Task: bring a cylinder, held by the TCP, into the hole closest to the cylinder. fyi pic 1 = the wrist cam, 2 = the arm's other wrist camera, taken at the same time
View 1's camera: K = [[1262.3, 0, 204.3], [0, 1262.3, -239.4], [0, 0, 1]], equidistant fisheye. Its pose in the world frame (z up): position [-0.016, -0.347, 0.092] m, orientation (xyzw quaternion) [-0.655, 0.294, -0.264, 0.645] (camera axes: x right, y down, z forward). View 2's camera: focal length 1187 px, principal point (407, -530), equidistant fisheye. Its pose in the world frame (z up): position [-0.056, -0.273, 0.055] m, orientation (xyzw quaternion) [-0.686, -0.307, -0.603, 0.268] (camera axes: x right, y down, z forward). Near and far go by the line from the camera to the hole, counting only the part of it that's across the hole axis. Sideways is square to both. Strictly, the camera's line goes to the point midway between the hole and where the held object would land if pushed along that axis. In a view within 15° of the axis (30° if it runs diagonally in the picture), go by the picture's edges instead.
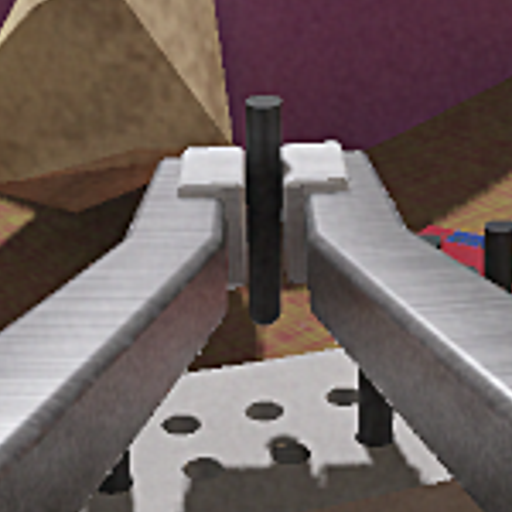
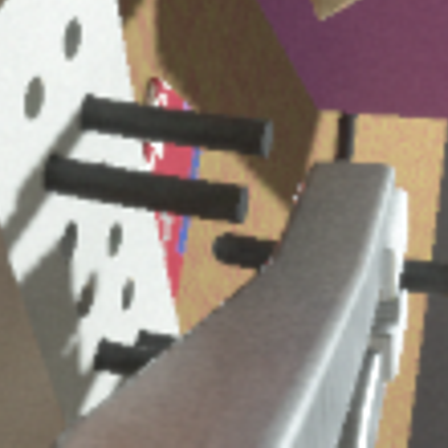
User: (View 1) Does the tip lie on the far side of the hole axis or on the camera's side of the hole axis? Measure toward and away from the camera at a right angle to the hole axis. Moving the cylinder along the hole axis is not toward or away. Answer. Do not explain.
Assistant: Far side
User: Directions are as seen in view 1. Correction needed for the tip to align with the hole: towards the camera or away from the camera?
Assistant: Towards
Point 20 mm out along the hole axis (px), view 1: (261, 276)
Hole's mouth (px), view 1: (264, 411)
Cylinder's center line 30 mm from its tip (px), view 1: (263, 110)
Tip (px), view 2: (212, 246)
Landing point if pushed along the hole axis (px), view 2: (123, 231)
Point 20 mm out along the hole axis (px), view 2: (271, 264)
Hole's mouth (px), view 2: (115, 240)
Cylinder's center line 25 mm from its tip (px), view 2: (412, 275)
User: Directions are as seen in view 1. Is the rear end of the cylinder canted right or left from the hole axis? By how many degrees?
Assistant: Right, 1 degree
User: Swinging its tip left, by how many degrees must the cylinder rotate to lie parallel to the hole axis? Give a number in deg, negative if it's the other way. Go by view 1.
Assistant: -1
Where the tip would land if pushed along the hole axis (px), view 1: (266, 400)
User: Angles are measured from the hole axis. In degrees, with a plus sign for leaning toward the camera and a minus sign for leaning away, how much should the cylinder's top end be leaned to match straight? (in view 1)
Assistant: -3°
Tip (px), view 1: (264, 323)
